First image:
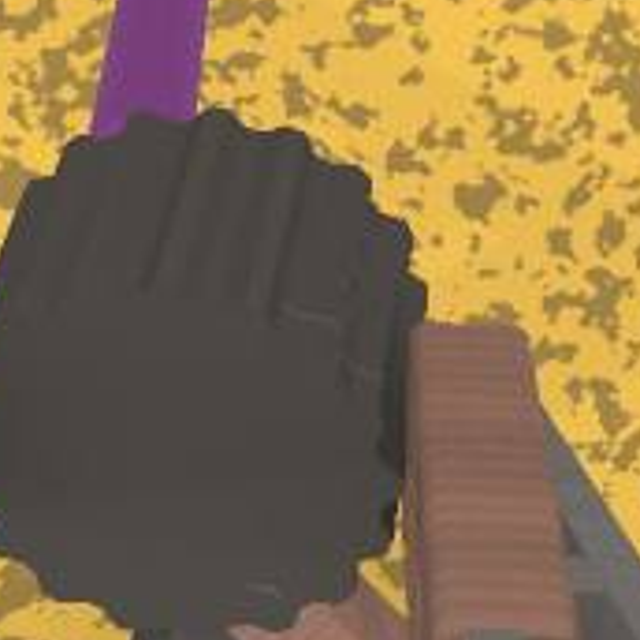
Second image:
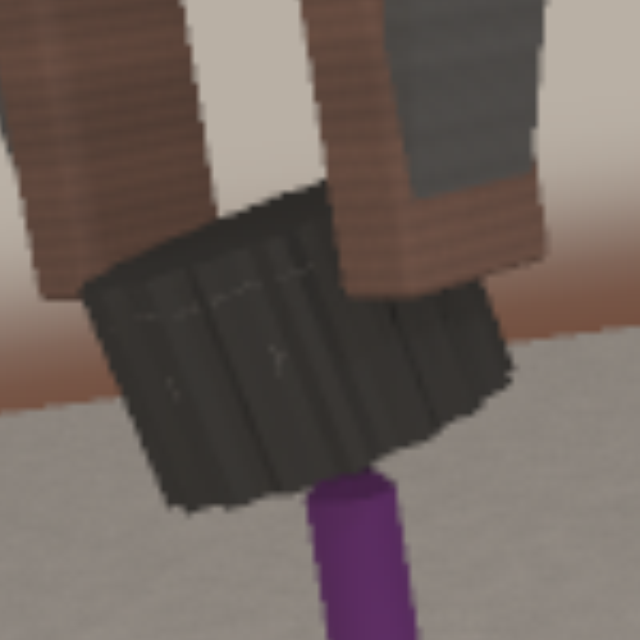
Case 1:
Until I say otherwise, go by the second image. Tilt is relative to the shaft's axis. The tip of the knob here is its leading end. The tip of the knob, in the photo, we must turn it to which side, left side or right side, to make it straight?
left
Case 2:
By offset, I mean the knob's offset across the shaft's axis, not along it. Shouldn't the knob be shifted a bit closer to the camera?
No
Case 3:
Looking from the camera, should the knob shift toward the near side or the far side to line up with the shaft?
Far side
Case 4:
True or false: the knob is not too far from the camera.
True
